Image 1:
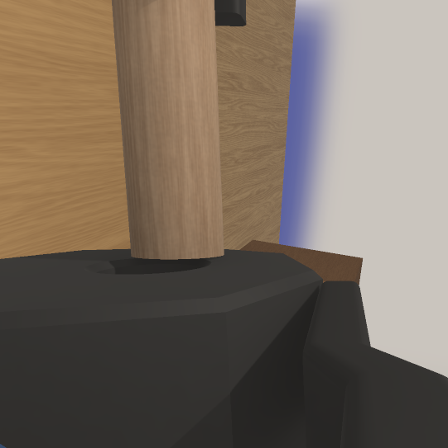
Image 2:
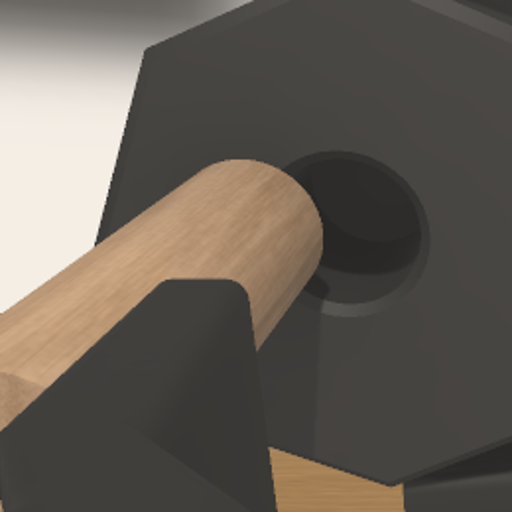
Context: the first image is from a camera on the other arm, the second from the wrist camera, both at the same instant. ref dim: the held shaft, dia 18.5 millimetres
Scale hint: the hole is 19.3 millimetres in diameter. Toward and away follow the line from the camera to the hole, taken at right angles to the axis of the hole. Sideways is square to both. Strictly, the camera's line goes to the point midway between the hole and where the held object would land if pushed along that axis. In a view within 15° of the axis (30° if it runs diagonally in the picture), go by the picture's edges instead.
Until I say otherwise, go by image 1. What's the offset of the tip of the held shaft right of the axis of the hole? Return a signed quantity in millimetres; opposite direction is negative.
+5.4
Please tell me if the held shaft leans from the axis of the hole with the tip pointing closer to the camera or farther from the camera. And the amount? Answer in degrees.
Closer, 2 degrees
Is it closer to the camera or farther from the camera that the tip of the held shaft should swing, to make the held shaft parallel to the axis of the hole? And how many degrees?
Farther, 2 degrees
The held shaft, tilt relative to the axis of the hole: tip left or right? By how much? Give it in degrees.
Left, 1 degree
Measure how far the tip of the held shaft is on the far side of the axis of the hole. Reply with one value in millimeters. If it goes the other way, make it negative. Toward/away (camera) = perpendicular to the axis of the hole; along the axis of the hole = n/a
+10.2
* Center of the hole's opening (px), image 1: (151, 264)
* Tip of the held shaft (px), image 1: (179, 254)
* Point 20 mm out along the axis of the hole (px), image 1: (141, 155)
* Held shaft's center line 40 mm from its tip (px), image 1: (167, 55)
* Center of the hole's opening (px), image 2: (343, 236)
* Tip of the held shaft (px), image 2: (249, 232)
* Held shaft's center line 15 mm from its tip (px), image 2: (209, 271)
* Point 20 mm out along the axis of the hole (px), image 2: (310, 291)
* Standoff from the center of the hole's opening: 0.4 mm
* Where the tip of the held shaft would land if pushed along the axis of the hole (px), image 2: (250, 231)
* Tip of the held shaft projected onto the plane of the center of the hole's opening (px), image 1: (179, 256)
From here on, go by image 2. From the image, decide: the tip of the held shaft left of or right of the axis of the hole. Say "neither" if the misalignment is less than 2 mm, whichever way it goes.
Left
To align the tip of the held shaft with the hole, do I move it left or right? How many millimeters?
Right, 11.5 mm
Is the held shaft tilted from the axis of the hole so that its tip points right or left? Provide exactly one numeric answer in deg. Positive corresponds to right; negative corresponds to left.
+2
